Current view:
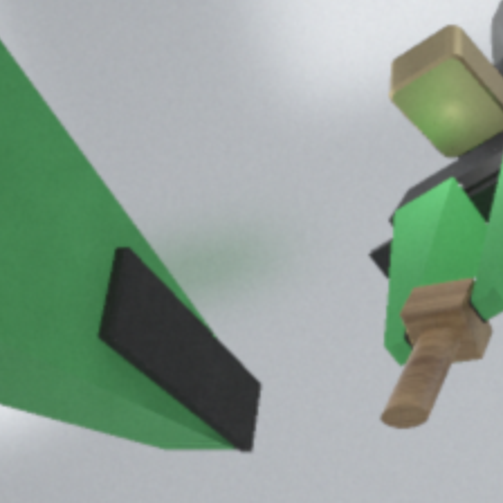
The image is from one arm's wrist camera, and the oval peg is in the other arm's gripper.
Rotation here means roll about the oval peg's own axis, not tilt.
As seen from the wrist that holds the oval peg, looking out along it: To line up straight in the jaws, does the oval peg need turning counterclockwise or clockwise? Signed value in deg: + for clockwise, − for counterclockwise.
17.6
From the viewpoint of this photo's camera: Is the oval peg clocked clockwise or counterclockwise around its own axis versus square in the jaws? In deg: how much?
Clockwise, 17.6°
